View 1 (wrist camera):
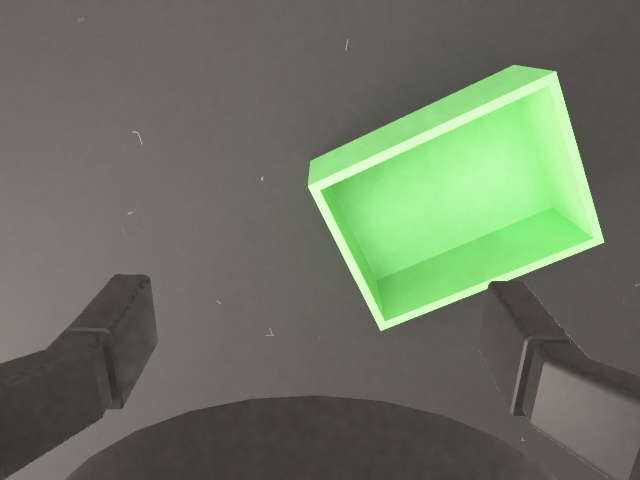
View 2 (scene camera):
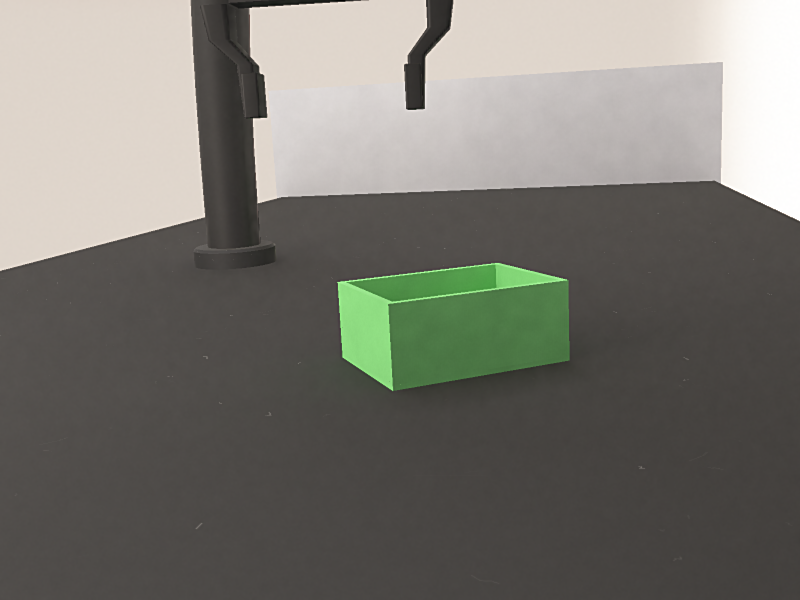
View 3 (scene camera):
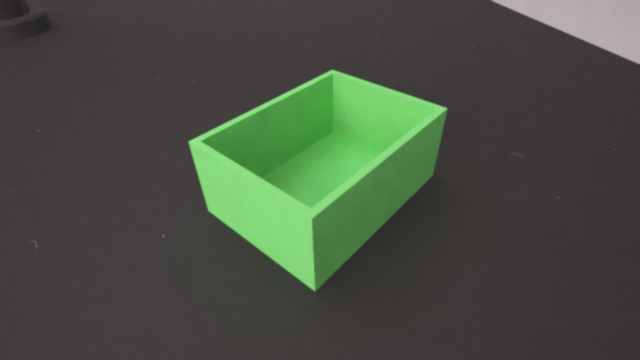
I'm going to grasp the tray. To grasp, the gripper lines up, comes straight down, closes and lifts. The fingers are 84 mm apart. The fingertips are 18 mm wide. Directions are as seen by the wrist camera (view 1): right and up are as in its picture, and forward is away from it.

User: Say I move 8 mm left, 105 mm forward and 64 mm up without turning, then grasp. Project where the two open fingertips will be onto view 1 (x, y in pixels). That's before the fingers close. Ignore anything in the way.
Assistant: [212, 143] and [391, 146]

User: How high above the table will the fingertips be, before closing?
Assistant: 26 mm

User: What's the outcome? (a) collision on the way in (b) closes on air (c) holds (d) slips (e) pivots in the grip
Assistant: a

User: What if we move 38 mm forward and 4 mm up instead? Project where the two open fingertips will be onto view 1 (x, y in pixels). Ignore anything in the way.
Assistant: [193, 281] and [444, 285]

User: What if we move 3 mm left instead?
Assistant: [145, 310] and [472, 316]

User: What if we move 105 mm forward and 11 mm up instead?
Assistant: [229, 254] and [408, 258]
